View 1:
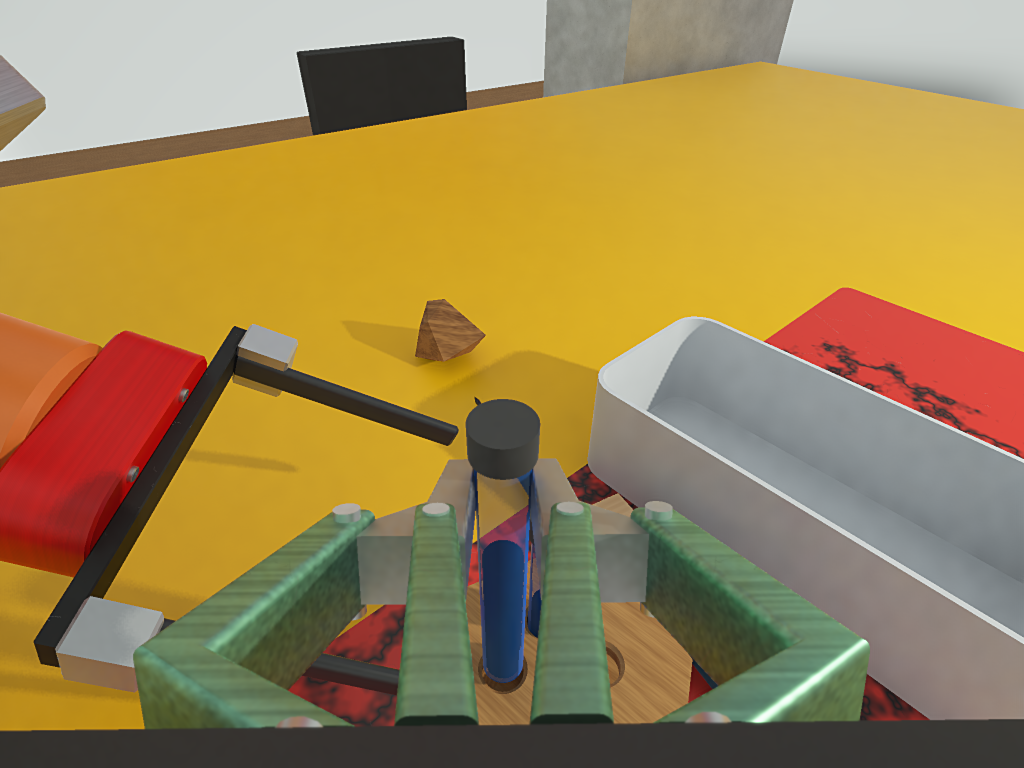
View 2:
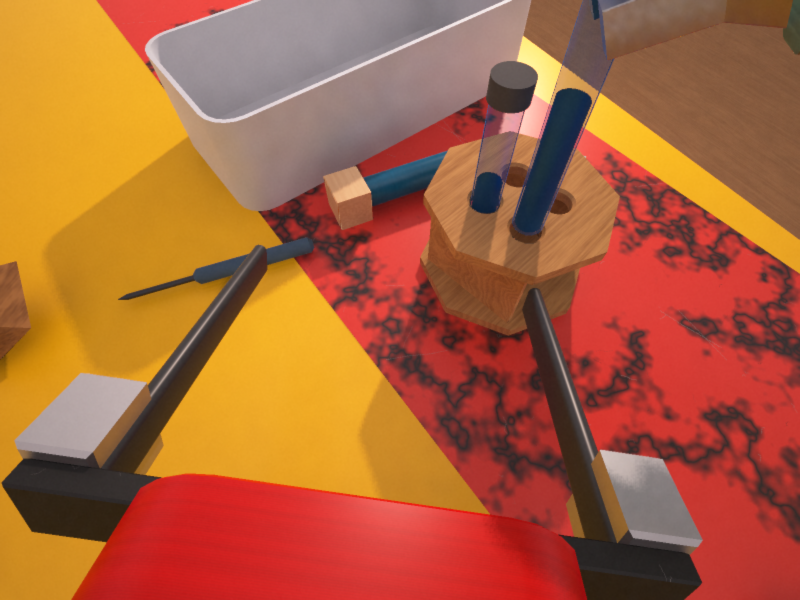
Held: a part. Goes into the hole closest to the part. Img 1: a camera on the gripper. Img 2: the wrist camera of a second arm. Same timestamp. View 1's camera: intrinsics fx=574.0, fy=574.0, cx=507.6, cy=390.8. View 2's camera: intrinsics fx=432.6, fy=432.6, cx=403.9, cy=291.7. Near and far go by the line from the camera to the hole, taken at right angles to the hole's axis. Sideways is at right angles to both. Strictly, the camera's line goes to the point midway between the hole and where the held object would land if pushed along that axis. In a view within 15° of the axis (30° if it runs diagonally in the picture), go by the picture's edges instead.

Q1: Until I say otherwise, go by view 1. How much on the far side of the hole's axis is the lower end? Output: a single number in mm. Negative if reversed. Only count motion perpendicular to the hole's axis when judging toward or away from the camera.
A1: 0.3
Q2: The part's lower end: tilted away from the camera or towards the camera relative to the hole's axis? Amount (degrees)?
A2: 0°
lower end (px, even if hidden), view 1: (503, 663)
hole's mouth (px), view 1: (502, 668)
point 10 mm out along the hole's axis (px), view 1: (502, 653)
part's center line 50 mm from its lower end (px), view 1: (503, 572)
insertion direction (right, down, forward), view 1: [0.00, 0.78, 0.63]
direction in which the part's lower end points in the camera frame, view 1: [-0.01, 0.78, 0.63]
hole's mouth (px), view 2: (526, 228)
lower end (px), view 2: (526, 224)
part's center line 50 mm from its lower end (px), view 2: (566, 119)
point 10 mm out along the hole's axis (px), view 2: (532, 212)
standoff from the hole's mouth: 2.3 mm
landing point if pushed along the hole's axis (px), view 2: (525, 228)
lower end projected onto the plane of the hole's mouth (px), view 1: (503, 667)
